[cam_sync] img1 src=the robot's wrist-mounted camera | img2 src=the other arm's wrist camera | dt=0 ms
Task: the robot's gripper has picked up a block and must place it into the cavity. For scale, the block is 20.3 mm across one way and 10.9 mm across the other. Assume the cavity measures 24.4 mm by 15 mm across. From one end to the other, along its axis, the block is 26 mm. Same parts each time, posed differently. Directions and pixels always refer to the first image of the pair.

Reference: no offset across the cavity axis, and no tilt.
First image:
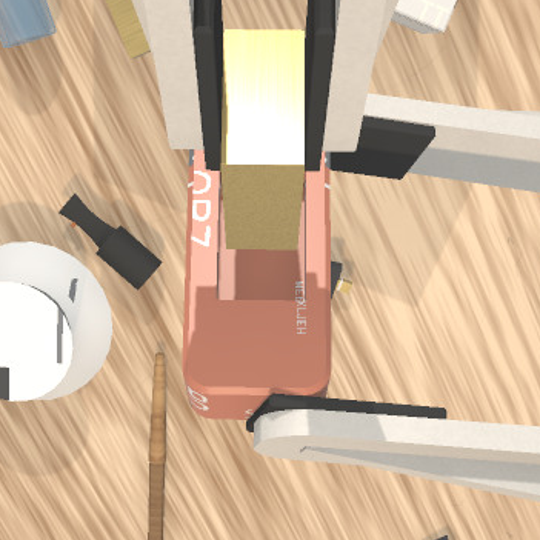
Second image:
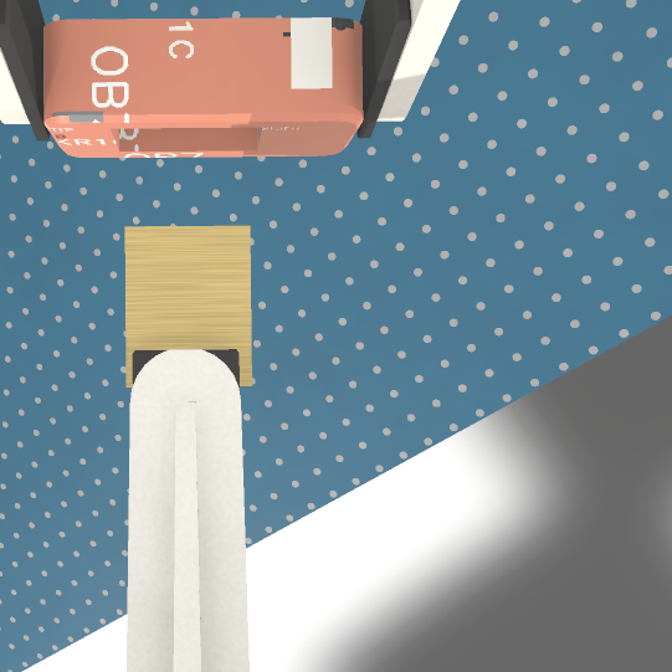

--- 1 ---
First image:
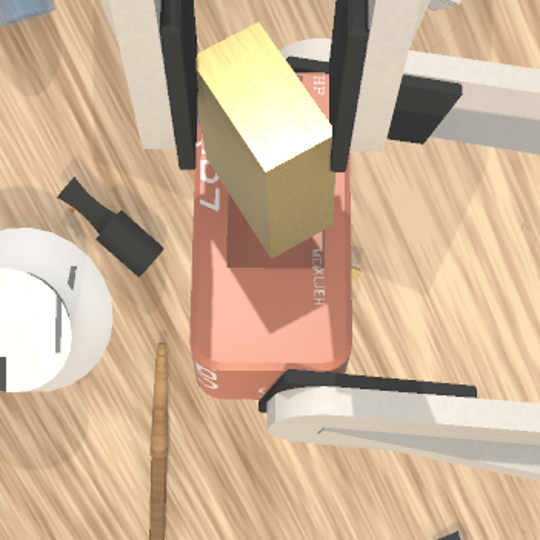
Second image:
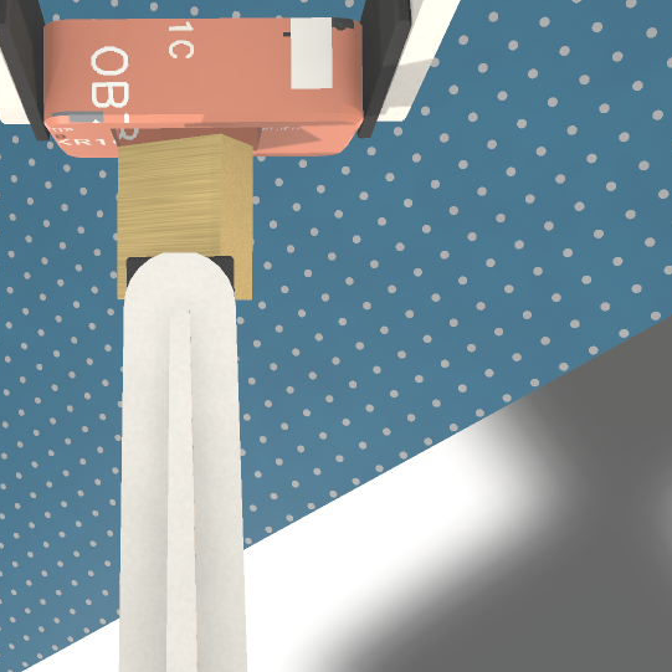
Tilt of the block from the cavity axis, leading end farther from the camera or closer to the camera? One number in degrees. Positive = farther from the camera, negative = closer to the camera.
-1
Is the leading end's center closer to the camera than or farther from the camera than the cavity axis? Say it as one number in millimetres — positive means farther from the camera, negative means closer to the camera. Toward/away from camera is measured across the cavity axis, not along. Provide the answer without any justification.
0.4
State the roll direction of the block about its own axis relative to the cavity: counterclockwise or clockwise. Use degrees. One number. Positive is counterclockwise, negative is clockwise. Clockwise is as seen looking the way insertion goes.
31
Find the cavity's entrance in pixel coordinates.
(276, 196)
